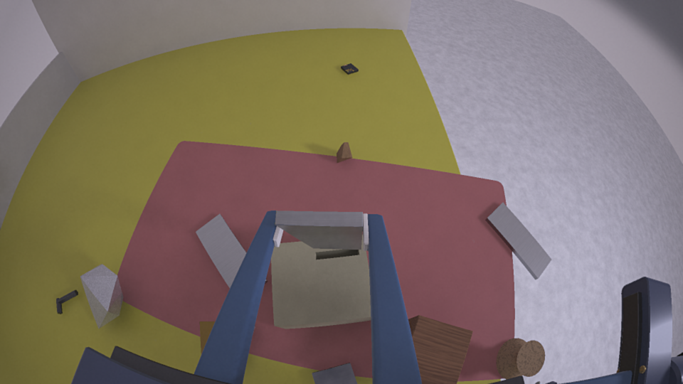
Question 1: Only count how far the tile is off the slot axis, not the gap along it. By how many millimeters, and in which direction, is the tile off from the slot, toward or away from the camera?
1.9 mm toward the camera
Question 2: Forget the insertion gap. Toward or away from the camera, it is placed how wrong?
Too much toward the camera
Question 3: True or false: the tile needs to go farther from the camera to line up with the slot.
True
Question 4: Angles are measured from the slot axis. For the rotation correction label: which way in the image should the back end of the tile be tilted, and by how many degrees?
Right, 4°
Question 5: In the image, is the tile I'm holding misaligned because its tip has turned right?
Yes
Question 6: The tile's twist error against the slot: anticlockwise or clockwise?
The twist error is clockwise.
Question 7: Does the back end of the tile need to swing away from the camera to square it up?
Yes
